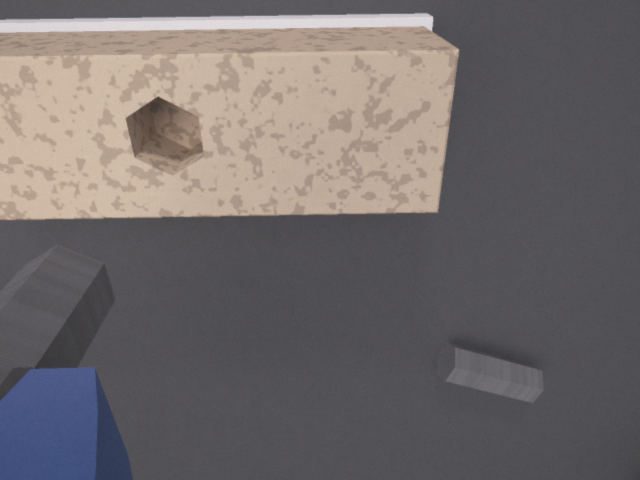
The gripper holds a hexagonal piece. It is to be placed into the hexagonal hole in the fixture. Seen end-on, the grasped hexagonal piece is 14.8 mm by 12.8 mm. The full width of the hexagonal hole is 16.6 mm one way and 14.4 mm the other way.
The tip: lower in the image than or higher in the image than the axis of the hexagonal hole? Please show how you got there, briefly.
Tip at (71, 282), hexagonal hole at (165, 137)
Gap along the axis ≈ 29.3 mm
Pushed straight in, it lands at (129, 202)
Its miss has a component of 65.3 px down in the image
Scale that way ≈ 4.53 px/mm
Offset = 65.3 / 4.53 = 14.4 mm
Answer: lower
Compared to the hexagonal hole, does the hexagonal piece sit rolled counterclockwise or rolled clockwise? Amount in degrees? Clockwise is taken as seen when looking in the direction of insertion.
1° counterclockwise
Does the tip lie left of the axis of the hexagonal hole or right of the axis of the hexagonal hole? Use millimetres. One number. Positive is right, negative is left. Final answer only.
-10.2
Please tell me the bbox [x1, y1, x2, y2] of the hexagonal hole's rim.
[126, 98, 203, 173]
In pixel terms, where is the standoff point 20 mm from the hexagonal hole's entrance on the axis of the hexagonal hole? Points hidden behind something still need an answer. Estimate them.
(133, 178)
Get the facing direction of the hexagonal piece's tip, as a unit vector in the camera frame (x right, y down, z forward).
[-0.01, -0.52, 0.85]
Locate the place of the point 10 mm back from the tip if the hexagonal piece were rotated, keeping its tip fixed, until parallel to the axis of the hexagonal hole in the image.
(41, 323)
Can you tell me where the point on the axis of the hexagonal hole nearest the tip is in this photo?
(113, 203)
